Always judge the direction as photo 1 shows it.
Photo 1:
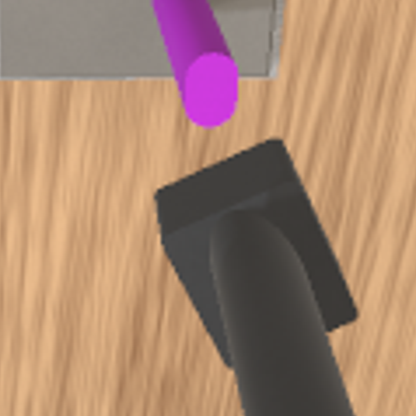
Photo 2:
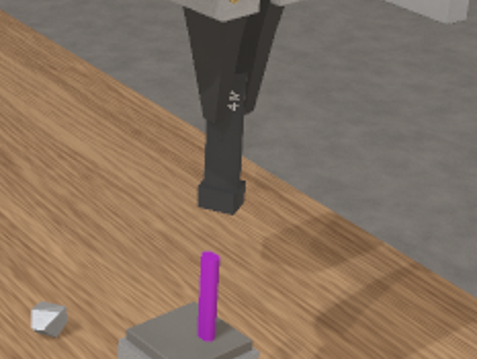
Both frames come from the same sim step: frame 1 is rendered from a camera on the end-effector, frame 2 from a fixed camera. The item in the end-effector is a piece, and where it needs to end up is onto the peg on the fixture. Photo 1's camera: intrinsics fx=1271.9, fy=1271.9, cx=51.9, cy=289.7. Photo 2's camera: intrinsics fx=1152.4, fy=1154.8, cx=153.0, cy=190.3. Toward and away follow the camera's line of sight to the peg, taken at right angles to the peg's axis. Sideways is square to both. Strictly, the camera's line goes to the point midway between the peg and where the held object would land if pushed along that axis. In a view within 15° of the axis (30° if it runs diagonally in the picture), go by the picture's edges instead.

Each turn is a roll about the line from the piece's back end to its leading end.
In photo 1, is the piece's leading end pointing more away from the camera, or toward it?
away
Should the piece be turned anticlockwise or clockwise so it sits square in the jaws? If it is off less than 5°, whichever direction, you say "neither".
clockwise
